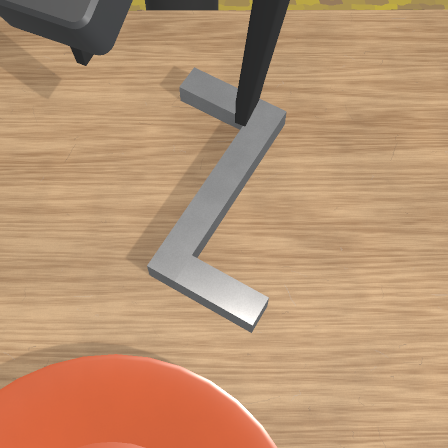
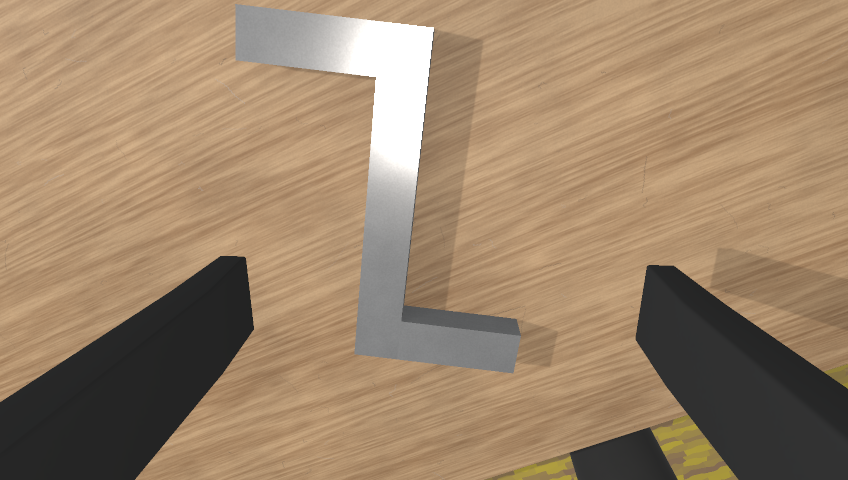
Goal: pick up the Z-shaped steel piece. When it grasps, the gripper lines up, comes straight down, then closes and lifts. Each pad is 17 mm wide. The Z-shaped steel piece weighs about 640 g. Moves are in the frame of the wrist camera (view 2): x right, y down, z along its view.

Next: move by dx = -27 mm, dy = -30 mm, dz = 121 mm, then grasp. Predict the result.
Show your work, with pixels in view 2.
Open fingertips: (278, 198) and (464, 201)
Their height above the table: 5 mm
Way in: clear.
The fingers overlap it by 11 mm from their tips.
Width at the pads: 20 mm
Once gripped, the pads press on it head-on.
Weight: about 640 g
Center of mass: (391, 203), 1 mm horizontally from the middle of where it's gripped
The pads can hold that.
Answer: It's held firmly, and lifts cleanly.

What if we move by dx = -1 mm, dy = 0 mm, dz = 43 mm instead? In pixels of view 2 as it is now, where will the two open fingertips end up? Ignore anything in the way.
(296, 279) and (578, 285)
